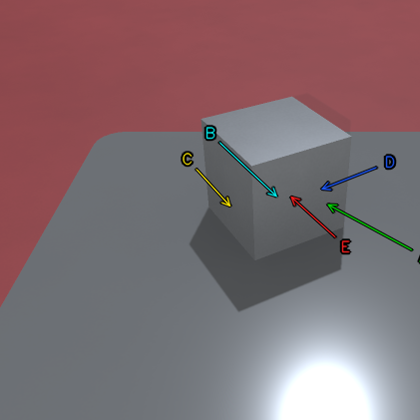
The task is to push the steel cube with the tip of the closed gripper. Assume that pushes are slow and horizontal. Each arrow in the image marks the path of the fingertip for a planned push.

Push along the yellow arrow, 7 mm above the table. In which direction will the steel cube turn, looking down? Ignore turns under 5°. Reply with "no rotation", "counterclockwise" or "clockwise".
counterclockwise
